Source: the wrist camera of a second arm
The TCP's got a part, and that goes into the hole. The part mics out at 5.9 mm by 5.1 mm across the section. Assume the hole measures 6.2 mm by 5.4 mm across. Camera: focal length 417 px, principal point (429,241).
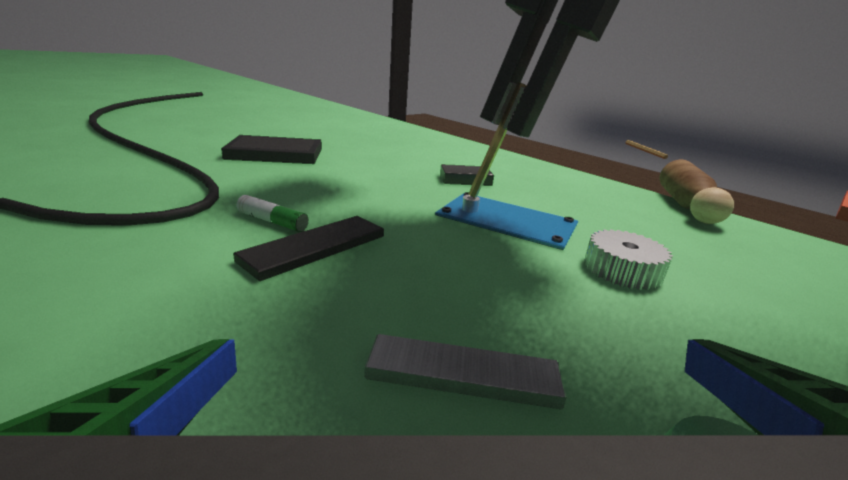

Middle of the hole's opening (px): (471,197)

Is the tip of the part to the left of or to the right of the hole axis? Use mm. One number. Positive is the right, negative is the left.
0.4

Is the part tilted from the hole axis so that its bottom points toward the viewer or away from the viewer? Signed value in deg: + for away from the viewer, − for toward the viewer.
-4

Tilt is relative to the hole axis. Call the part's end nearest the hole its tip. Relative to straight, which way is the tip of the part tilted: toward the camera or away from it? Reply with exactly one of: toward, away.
toward

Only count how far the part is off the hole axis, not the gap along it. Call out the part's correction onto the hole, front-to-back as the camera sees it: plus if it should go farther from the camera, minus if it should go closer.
+4.2 mm

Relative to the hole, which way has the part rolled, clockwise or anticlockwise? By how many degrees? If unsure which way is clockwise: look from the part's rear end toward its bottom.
Can't tell exactly from this view: probably between 36° clockwise and 13° anticlockwise. I'd look again from closer, or from another side.
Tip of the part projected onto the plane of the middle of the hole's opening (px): (471,200)
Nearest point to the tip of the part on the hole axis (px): (472,193)
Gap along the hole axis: 2.7 mm
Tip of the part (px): (472,196)
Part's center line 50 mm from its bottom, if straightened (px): (483,113)
